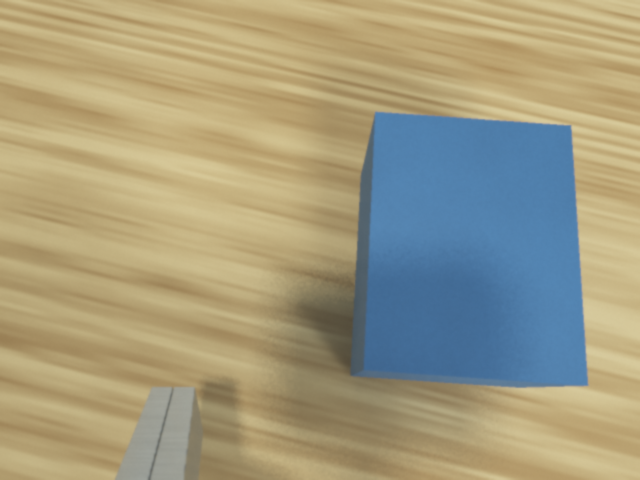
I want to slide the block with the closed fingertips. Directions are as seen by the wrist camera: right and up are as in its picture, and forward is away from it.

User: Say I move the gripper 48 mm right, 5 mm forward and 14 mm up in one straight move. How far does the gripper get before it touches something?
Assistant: About 36 mm

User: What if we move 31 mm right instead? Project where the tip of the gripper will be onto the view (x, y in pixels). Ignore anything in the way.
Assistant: (325, 410)

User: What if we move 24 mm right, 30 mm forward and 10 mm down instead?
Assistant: (298, 413)
